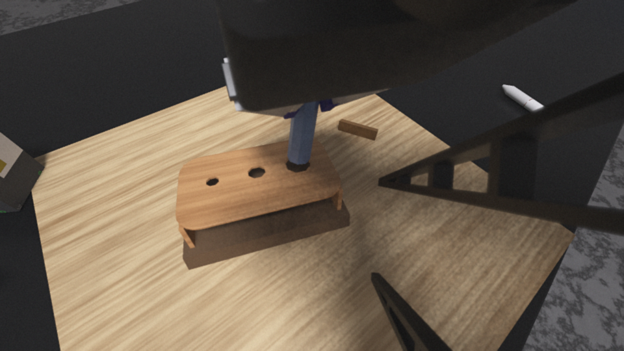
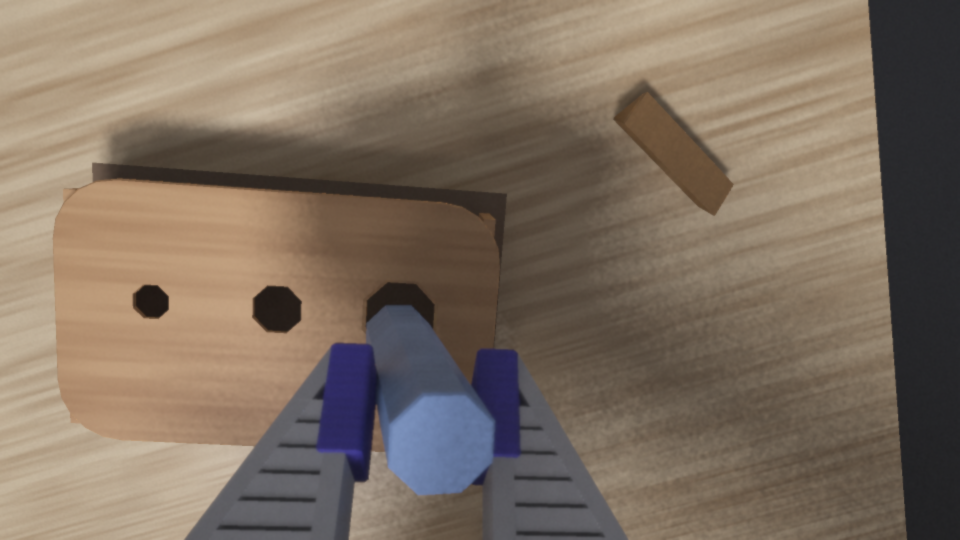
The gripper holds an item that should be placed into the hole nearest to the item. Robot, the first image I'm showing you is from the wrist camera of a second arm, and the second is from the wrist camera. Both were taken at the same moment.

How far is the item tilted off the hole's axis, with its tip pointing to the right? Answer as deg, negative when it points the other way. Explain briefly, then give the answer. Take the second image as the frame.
Tip at [397, 335]
50 mm back along its center line: [426, 405]
If it were straight, that would be at [375, 417]
The difference has a component of 51.2 px to the right
At about 6.03 px/mm, that's 51.2 / 6.03 = 8.5 mm
Its rear end leans asin(8.5 / 50) = 10° that way, so its tip points to the left
Answer: -10
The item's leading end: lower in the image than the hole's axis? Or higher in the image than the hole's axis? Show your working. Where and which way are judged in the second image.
Tip at [397, 335], hole at [399, 316]
Gap along the axis ≈ 7.6 mm
Pushed straight in, it lands at [399, 327]
Its miss has a component of 10.9 px toward the bottom of the picture
Scale that way ≈ 3.78 px/mm
Offset = 10.9 / 3.78 = 2.9 mm
Answer: lower
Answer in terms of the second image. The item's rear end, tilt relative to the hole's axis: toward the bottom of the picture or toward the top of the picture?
up
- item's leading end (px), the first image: [298, 157]
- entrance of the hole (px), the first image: [297, 163]
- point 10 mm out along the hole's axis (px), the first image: [297, 152]
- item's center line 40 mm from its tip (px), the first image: [305, 106]
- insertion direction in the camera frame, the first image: [0.01, 0.71, 0.70]
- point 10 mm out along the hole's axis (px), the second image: [396, 326]
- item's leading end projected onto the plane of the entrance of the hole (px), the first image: [299, 165]
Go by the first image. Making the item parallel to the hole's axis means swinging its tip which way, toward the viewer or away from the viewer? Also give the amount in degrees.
away, 5°
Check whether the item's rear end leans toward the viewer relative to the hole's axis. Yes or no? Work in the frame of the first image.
no
